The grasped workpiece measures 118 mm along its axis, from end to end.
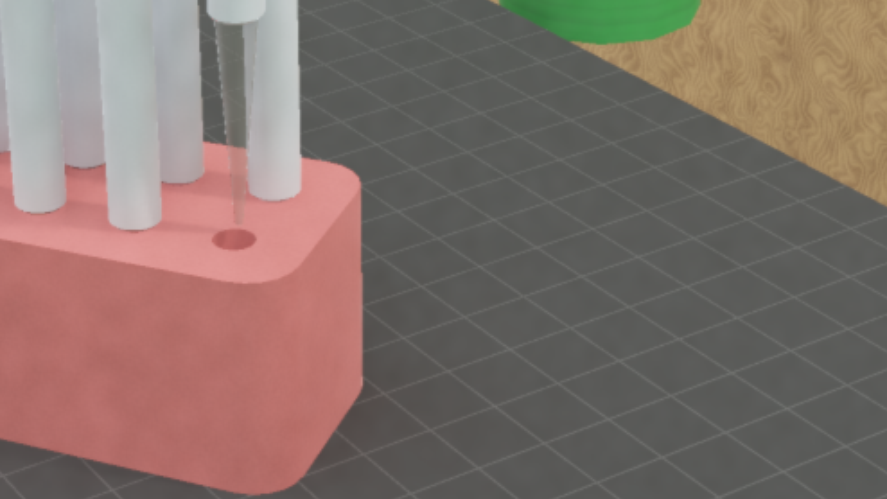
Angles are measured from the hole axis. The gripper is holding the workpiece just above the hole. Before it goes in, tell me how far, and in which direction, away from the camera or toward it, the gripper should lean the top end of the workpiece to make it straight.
2 degrees, away from the camera

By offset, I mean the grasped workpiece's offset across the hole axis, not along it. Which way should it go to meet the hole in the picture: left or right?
Left

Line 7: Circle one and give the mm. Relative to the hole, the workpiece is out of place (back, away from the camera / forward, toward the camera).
Back, away from the camera, 2 mm
